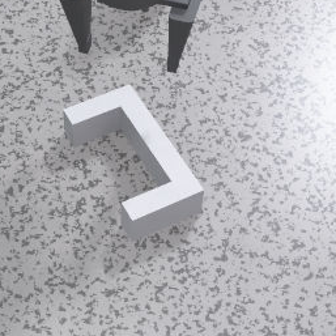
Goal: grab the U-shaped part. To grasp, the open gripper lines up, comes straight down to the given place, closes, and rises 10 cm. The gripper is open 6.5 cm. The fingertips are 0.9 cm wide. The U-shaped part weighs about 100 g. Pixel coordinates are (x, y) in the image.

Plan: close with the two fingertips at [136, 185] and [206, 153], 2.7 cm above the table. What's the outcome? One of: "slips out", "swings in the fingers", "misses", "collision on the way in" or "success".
success
